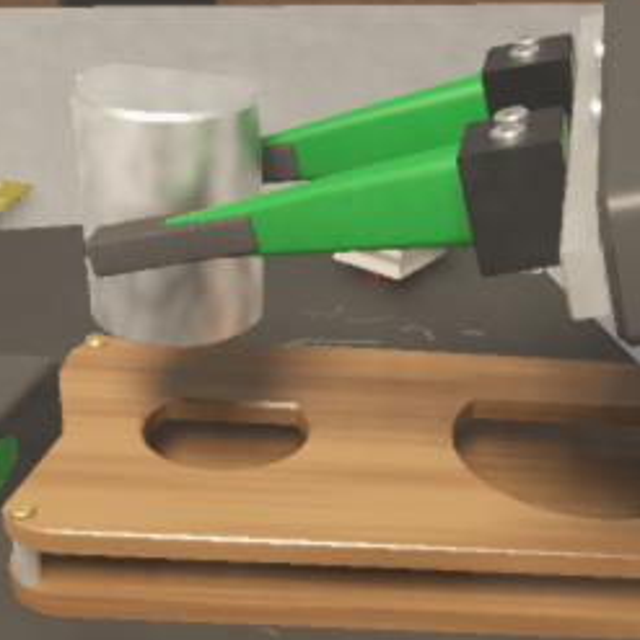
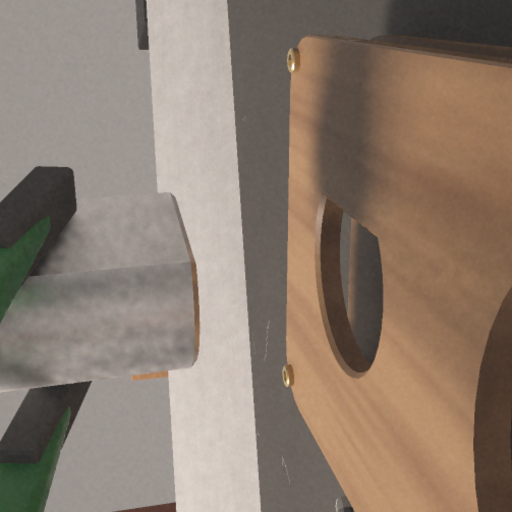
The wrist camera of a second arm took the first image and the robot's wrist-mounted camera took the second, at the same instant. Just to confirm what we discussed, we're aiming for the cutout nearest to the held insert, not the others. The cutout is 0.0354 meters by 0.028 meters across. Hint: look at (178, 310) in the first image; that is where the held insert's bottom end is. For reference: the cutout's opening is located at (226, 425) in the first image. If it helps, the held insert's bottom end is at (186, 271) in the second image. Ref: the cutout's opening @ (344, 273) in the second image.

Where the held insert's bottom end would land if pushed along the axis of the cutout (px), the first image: (183, 424)
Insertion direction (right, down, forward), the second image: [0.96, -0.05, 0.27]
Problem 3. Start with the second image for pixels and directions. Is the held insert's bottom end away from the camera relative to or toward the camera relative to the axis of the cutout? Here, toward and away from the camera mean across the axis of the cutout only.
Away
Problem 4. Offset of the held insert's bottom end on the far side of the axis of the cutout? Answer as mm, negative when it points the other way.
8.7
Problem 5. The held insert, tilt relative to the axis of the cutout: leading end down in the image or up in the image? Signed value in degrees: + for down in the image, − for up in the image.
-1
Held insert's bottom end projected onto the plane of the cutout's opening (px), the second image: (329, 261)
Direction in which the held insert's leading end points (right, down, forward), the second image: [0.96, -0.08, 0.26]
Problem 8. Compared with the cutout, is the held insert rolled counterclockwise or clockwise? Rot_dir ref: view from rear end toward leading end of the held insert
Clockwise
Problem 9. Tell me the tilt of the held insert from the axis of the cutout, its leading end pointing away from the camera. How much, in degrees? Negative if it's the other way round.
-1
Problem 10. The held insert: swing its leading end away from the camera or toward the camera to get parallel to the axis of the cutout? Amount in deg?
1° away
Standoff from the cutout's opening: 27.0 mm
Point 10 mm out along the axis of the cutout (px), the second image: (290, 277)
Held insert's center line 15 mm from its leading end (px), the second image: (100, 280)
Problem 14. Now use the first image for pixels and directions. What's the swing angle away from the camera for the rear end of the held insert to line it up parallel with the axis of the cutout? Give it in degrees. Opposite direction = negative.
2
